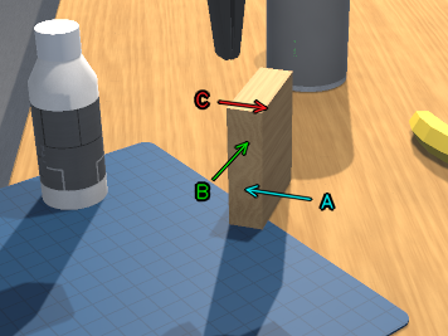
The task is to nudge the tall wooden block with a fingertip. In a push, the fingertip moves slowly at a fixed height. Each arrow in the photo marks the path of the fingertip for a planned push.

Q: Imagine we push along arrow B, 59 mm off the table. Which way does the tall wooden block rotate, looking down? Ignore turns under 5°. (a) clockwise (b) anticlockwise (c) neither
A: c
